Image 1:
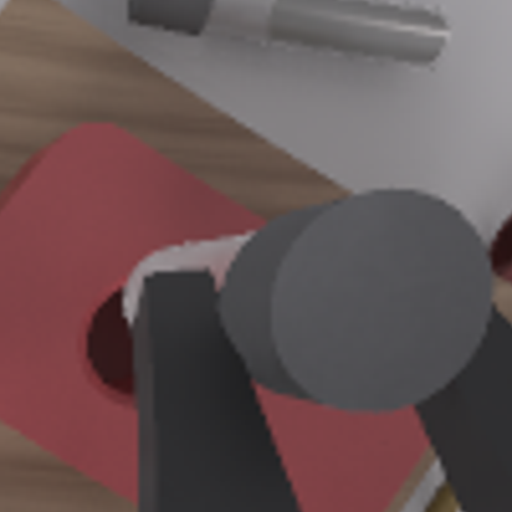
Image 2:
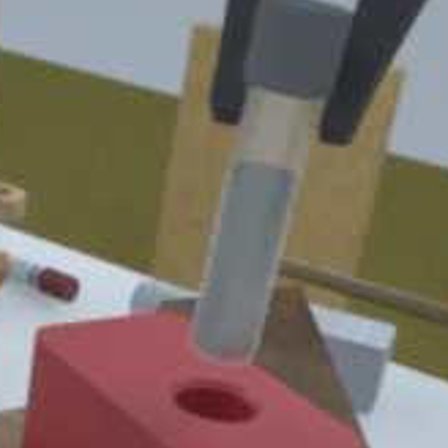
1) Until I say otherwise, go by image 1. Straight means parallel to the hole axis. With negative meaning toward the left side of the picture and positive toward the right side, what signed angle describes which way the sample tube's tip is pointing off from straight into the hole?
+3°
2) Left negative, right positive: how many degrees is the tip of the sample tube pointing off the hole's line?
3°
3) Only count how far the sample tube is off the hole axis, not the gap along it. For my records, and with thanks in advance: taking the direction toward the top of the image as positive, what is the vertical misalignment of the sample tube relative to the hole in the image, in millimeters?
+6 mm
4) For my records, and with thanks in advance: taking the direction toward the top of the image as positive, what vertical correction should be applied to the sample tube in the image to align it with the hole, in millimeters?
-6 mm
